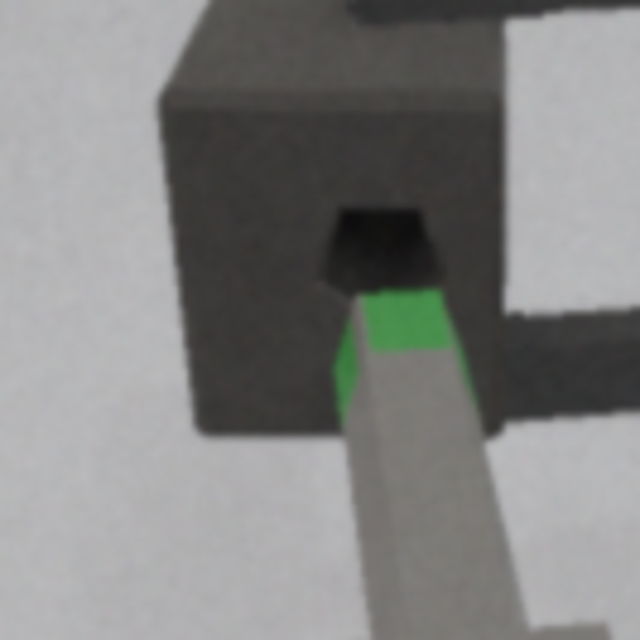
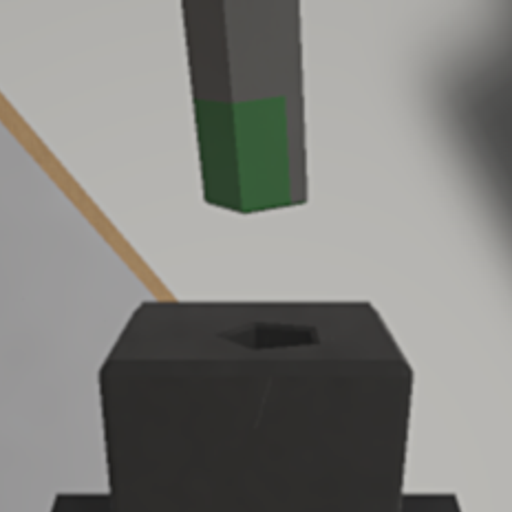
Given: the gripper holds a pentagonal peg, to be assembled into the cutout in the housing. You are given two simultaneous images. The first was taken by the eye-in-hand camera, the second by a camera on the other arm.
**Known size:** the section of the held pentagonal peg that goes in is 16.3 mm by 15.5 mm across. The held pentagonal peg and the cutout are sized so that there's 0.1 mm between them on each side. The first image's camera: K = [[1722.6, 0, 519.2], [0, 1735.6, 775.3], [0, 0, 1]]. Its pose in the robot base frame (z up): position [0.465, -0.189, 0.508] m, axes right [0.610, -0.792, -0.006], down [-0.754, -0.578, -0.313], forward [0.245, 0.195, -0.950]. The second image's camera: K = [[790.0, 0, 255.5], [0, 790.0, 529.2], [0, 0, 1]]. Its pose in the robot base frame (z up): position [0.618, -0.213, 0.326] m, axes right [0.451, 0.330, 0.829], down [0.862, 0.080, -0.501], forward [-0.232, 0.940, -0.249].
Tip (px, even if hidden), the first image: x=399, y=343
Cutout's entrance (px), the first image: x=382, y=263
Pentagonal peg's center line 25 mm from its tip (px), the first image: x=419, y=451
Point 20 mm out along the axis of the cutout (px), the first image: x=373, y=324
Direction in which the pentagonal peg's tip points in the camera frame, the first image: [-0.14, -0.67, 0.73]
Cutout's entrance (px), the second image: x=271, y=335
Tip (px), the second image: x=260, y=200
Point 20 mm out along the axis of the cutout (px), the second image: x=272, y=206
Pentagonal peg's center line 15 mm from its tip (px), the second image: x=252, y=87
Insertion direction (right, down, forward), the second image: [0.00, 0.88, 0.47]
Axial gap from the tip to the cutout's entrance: 21.2 mm
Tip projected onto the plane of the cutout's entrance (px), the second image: x=260, y=339
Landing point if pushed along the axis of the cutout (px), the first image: x=406, y=276
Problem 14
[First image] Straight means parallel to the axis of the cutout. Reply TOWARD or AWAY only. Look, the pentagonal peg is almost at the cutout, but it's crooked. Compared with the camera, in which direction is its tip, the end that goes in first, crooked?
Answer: TOWARD
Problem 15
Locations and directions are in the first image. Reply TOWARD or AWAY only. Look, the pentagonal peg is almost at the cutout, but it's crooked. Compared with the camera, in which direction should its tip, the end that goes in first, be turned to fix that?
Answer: AWAY
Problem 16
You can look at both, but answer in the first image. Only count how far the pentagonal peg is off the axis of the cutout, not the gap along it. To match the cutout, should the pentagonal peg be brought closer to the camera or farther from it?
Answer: Closer
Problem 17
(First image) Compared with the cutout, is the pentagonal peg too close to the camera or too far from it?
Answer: Too far
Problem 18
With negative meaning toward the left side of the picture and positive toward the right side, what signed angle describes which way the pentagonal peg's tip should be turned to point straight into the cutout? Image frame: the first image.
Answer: +8°
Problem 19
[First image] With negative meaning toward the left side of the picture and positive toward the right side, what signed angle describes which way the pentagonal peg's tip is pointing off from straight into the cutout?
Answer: -8°
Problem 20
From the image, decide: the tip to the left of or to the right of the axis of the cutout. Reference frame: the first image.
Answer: Right
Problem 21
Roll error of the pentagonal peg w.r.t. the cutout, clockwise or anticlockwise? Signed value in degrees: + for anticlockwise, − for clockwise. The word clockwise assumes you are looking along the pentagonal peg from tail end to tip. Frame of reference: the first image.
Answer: 0
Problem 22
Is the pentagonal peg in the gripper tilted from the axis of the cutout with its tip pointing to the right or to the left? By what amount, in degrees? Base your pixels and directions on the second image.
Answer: Right, 5 degrees
